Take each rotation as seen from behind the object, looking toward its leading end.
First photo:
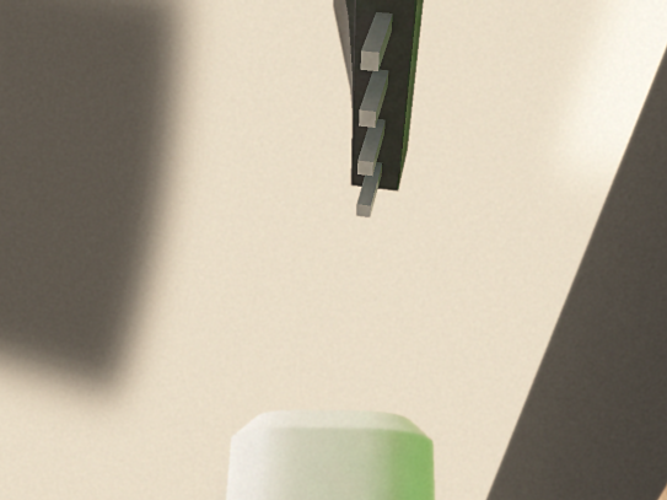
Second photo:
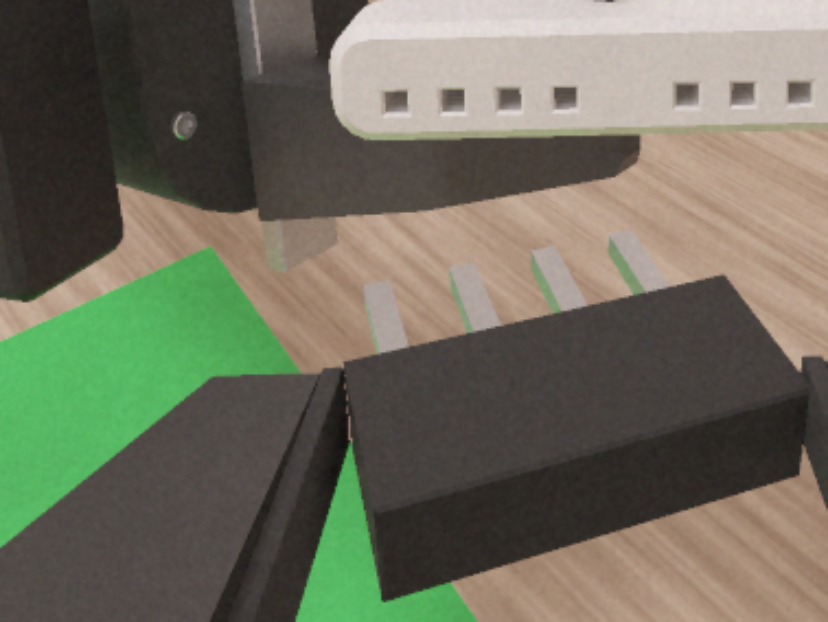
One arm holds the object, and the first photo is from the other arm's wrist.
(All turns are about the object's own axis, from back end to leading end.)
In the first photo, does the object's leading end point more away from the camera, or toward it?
toward
